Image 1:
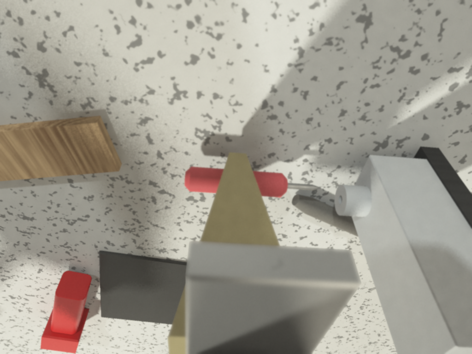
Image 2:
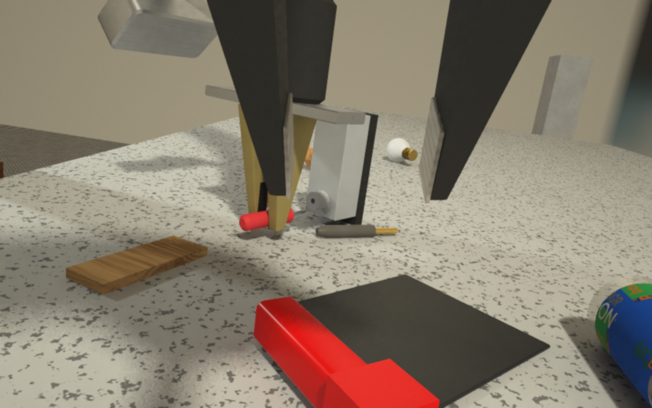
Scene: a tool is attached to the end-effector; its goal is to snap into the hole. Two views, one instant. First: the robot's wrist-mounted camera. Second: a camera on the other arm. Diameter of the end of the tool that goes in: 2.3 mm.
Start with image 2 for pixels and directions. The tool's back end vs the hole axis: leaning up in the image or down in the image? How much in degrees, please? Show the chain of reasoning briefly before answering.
Tip at (305, 211)
50 mm back along its center line: (245, 222)
If it were straight, that would be at (245, 222)
The difference has a component of 0.0 px up in the image
At about 1.8 px/mm, that's 0.0 / 1.8 = 0.0 mm
Its back end leans asin(0.0 / 50) = 0° that way
=> 0°
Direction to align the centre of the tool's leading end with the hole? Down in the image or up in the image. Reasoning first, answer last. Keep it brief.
Tip at (305, 211), hole at (312, 200)
Gap along the axis ≈ 6.2 mm
Pushed straight in, it lands at (312, 210)
Its miss has a component of 9.1 px down in the image
Scale that way ≈ 1.57 px/mm
Offset = 9.1 / 1.57 = 5.8 mm
=> Up
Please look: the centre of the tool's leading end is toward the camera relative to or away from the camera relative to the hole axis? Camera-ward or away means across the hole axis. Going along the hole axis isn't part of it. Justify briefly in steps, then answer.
Image 2: tip at (305, 211), hole at (312, 200)
Image 1: tip at (320, 188), hole at (340, 199)
Let g be the gap along the axis, d the offset away from image 2's camera, and s the offset downward in image 2
s ≈ 5.8 mm
In image 2 it looks 5.5 mm out along the axis: 0.67 g + 0.74 d - 0.01 s = 5.5
In image 1 it looks 7.4 mm out along the axis: 0.93 g - 0.15 d + 0.34 s = 7.4
Solving: g = 6.1 mm, d = 1.9 mm
=> Away
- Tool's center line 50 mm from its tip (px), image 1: (191, 179)
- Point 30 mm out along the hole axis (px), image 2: (279, 206)
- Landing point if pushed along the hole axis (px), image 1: (336, 189)
